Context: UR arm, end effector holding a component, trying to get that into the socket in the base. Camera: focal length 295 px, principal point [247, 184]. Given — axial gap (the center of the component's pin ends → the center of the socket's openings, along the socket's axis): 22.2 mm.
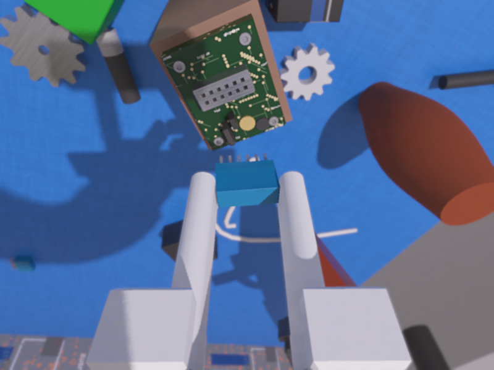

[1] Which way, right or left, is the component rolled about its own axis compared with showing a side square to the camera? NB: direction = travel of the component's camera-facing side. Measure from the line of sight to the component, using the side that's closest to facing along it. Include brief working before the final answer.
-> Across its leading end, its midline runs from [220, 160] to [265, 157]
Square to the camera, that would run from [220, 162] to [265, 155]
So it's rolled about 6° right
Final answer: Right
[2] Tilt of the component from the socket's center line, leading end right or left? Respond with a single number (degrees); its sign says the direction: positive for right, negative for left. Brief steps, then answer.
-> Leading end at [243, 159]
20 mm back along its center line: [248, 193]
If it were straight, that would be at [248, 193]
The difference has a component of 0.2 px left
At about 2.81 px/mm, that's 0.2 / 2.81 = 0.1 mm
Its back end leans asin(0.1 / 20) = 0° that way
Final answer: 0
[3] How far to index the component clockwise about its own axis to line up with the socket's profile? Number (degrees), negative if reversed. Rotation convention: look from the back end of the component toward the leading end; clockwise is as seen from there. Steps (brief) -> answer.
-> Across its leading end, its midline runs from [220, 160] to [265, 157]
Matched to the socket, that would run from [221, 166] to [264, 151]
So it's rolled about 20° clockwise
Final answer: -20
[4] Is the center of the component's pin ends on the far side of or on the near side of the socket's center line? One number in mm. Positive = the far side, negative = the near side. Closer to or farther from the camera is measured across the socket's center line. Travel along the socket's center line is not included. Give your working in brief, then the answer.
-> Leading end at [243, 159], socket at [224, 91]
Gap along the axis ≈ 22.2 mm
Pushed straight in, it lands at [238, 129]
Its miss has a component of 39.1 px to the far side
Scale that way ≈ 2.06 px/mm
Offset = 39.1 / 2.06 = 19.0 mm
Final answer: 19.0
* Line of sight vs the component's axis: 38 degrees
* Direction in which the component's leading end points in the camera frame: [-0.10, -0.68, 0.73]
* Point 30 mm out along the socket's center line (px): [228, 130]
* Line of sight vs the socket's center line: 25 degrees
